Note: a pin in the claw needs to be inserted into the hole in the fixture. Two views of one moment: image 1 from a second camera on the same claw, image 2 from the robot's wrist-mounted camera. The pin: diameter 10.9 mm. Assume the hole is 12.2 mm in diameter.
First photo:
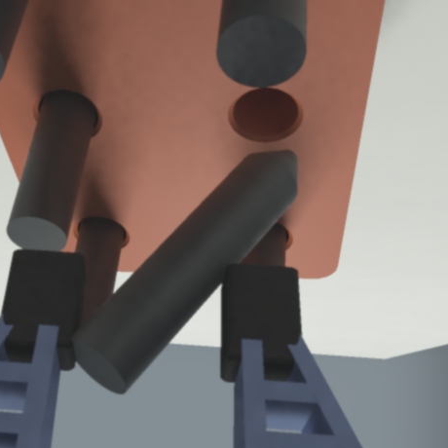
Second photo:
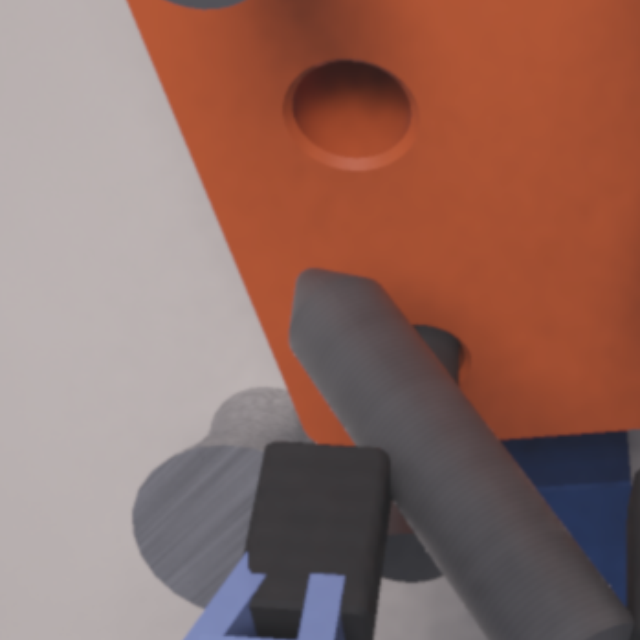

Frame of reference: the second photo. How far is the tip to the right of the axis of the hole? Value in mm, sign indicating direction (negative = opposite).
-2.6
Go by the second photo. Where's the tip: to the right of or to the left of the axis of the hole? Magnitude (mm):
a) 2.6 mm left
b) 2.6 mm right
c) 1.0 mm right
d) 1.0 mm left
a
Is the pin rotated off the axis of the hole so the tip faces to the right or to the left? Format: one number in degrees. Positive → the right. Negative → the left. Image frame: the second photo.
-31
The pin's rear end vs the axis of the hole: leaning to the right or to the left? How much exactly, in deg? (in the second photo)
Right, 31 degrees
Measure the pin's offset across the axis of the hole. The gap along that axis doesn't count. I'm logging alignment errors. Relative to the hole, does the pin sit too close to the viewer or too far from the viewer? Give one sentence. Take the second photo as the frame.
It sits too far from the viewer.
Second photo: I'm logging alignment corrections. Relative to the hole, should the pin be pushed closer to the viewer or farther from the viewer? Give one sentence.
It should be pushed closer to the viewer.
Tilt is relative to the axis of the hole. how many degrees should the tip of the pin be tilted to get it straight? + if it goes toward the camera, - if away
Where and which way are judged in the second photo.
+6°
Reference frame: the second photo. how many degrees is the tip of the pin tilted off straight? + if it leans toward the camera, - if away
-6°
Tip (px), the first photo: (290, 156)
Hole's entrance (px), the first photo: (265, 115)
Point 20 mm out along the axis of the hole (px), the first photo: (260, 198)
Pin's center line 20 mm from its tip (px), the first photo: (221, 231)
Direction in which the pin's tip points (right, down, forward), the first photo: [0.63, -0.66, 0.41]
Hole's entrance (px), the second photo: (351, 117)
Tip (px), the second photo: (309, 279)
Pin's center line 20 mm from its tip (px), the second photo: (406, 415)
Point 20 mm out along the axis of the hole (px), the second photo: (338, 258)
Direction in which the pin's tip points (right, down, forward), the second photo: [-0.51, -0.72, 0.47]
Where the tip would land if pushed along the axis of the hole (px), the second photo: (321, 168)
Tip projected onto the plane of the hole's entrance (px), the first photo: (292, 90)
